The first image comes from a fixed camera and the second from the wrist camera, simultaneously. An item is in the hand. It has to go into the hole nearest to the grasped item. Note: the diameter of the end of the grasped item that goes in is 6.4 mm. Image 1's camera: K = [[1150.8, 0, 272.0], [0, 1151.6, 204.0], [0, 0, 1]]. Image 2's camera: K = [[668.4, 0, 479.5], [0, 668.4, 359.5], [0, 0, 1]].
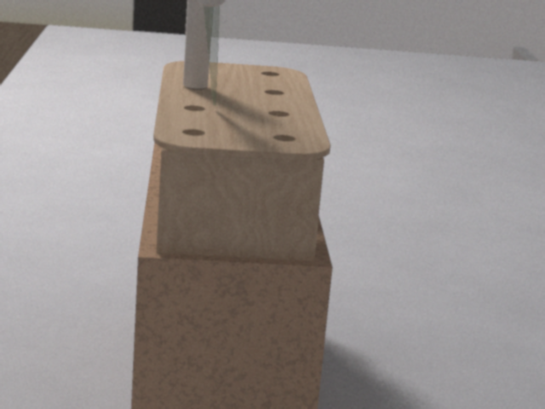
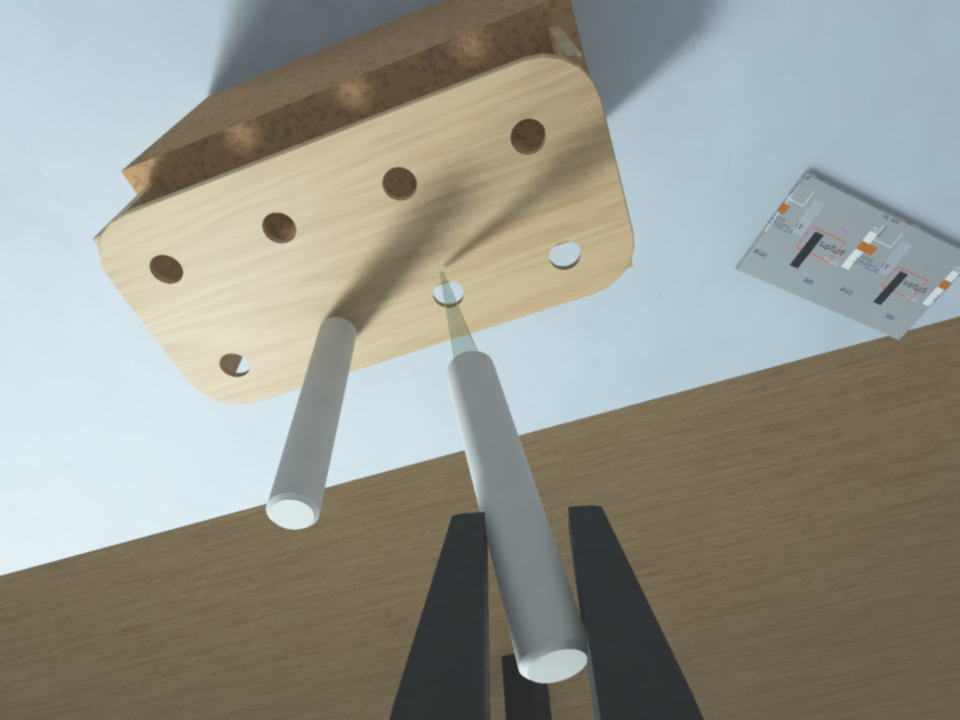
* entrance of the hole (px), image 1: (194, 108)
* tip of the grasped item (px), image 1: (214, 105)
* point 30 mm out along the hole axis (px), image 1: (199, 35)
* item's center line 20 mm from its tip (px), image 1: (213, 58)
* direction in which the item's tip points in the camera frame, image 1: [0.00, 0.89, 0.46]
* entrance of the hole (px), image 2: (448, 294)
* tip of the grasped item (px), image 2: (441, 273)
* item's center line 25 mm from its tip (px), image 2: (456, 324)
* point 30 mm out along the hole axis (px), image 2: (448, 354)
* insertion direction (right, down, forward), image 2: [-0.04, -0.58, 0.82]
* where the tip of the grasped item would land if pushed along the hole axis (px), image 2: (441, 269)
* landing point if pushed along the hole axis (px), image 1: (214, 110)
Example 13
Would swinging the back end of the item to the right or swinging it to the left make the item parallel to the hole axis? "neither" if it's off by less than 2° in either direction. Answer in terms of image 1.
right
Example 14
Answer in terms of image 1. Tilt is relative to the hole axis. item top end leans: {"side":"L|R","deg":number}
{"side":"L","deg":5.2}
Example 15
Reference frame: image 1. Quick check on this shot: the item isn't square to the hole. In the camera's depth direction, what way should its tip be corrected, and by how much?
Toward the camera, 7.6°
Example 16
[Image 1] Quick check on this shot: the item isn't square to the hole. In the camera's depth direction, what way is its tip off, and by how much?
Away from the camera, 7.6°
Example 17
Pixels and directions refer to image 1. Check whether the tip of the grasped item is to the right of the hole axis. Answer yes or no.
yes
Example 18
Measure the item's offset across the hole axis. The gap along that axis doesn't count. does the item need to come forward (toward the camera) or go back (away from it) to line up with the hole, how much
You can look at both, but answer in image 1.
back, 1.1 mm
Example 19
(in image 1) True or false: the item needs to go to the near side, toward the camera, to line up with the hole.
False
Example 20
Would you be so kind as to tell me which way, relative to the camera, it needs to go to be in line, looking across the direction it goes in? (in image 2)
Away from the camera
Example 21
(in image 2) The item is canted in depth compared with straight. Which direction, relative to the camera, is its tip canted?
Toward the camera
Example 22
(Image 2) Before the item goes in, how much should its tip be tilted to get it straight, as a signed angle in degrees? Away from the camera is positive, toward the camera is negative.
+2.1°
